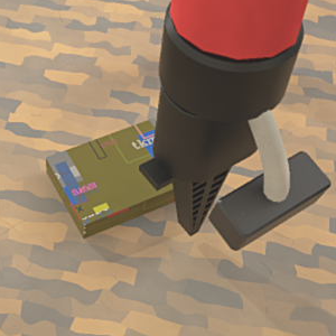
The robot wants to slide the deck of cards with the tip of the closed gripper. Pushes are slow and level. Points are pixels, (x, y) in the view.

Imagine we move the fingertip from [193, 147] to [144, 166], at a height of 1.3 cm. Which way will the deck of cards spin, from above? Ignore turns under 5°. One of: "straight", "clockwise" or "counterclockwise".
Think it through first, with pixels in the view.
In the view, it goes mostly left.
The center of mass is at [120, 175].
The push's line passes through the center of mass.
Pushing left, through the center of mass, slides it with almost no turn.
Answer: straight
